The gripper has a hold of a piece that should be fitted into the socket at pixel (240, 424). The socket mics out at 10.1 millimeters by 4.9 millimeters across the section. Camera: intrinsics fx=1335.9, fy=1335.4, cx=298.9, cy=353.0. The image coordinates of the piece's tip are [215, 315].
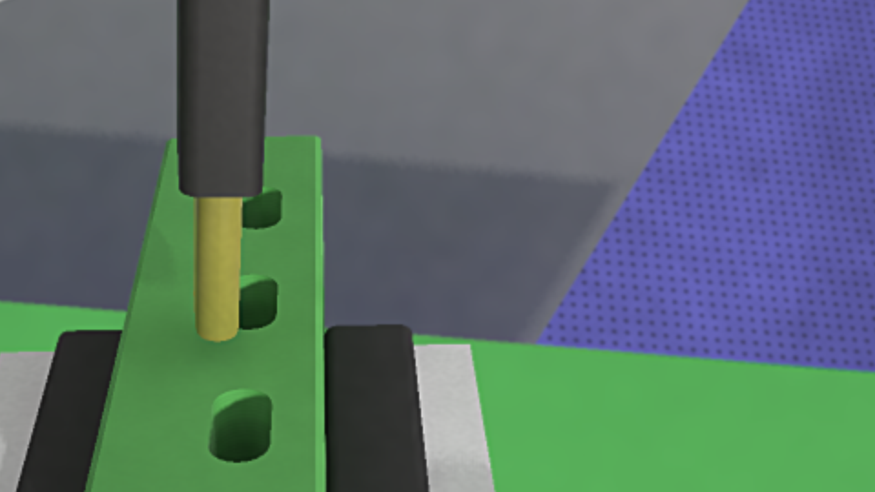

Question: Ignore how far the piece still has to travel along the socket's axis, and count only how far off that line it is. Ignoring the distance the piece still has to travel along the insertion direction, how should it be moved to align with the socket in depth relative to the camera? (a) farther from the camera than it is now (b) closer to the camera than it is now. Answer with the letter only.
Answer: b

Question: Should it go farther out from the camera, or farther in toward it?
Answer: Farther in toward the camera, 13.0 mm.

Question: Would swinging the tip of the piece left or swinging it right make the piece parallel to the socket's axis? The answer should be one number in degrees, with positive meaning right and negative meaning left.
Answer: 4

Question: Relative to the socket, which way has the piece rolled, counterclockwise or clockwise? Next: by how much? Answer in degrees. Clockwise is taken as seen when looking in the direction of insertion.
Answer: Counterclockwise, 6°

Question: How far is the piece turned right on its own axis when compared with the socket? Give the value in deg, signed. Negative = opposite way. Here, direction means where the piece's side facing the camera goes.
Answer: 6

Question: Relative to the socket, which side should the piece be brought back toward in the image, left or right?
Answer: Right

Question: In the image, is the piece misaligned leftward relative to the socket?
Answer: Yes

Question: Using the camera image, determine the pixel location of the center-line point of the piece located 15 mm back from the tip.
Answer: [218, 157]

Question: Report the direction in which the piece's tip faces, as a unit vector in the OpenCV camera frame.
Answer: [-0.05, 0.84, 0.55]

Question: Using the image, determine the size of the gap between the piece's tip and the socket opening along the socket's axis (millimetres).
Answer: 2.6 mm

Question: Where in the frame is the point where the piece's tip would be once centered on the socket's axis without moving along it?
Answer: [239, 397]

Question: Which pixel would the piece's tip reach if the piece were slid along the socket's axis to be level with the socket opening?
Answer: [217, 340]

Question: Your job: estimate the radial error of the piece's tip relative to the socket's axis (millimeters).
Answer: 13.1 mm
